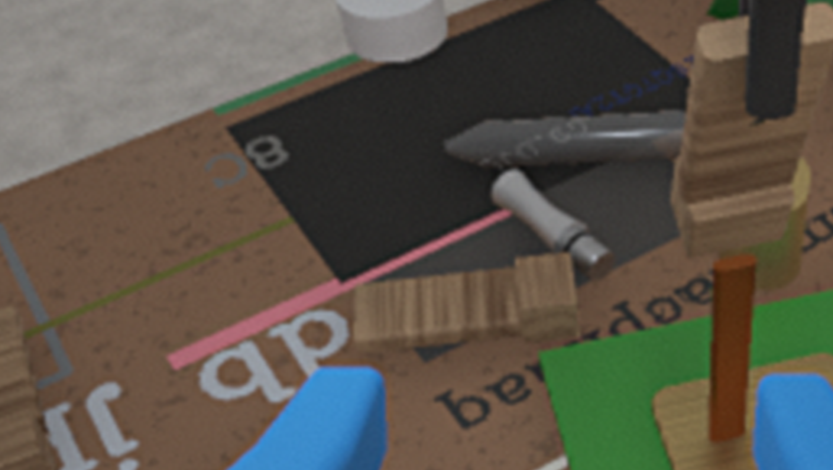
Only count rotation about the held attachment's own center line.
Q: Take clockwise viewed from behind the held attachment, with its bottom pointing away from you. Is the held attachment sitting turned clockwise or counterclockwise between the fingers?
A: Counterclockwise

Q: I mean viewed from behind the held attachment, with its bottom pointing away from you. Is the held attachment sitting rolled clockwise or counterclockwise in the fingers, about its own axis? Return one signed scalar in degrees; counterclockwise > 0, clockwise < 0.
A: 14

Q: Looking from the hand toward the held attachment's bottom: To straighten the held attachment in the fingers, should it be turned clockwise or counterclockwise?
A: Clockwise

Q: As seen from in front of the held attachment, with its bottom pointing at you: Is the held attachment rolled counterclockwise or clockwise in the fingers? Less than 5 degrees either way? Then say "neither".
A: Clockwise
